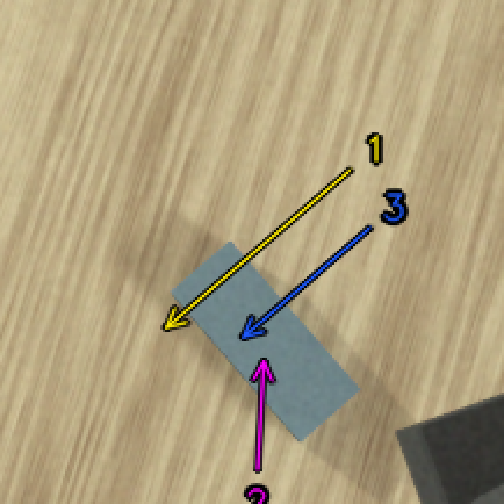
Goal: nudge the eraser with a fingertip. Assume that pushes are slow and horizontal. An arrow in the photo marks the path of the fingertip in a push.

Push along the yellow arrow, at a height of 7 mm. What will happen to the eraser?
It slides, and turns counterclockwise by about 55° (seen from above).
